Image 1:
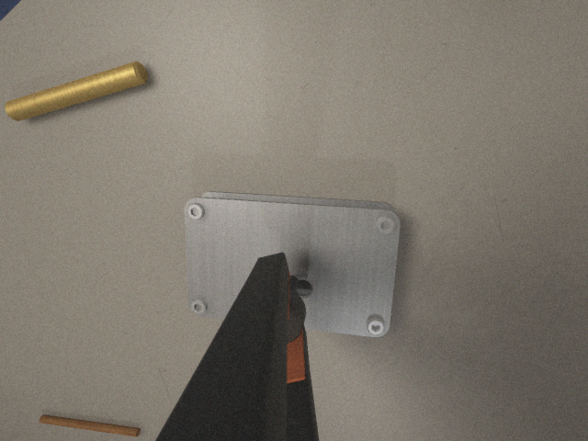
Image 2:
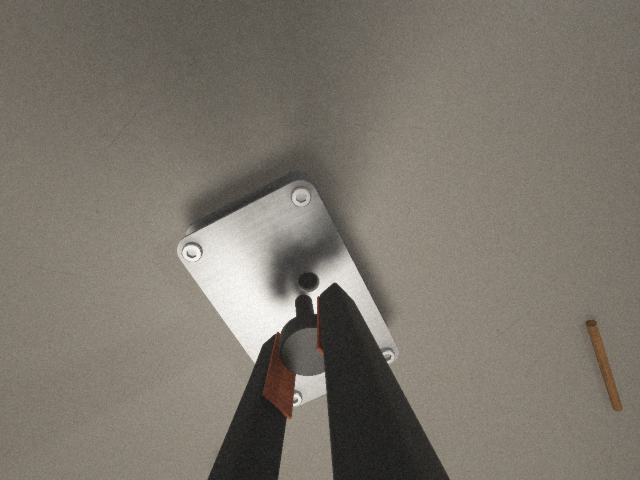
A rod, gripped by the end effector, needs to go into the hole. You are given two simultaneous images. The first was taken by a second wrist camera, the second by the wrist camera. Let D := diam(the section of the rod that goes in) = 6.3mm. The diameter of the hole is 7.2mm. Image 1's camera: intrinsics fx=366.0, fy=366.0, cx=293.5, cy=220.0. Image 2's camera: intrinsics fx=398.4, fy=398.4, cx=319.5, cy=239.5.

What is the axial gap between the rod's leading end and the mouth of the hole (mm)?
4.0 mm

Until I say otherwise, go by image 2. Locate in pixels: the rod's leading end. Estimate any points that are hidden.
(303, 301)

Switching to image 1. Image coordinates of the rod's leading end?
(291, 281)

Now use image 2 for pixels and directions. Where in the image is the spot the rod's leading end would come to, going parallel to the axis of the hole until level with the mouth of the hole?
(302, 295)

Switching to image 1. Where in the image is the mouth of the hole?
(302, 288)

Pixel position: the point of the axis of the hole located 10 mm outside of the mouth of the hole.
(298, 299)

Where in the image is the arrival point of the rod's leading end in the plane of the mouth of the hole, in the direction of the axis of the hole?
(293, 277)

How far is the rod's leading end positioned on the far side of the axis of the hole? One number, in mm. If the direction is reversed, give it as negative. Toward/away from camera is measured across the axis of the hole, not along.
-2.8

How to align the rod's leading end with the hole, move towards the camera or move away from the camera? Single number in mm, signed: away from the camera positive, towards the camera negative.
2.8

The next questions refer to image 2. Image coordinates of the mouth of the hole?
(308, 282)

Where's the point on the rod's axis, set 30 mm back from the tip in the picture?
(310, 352)
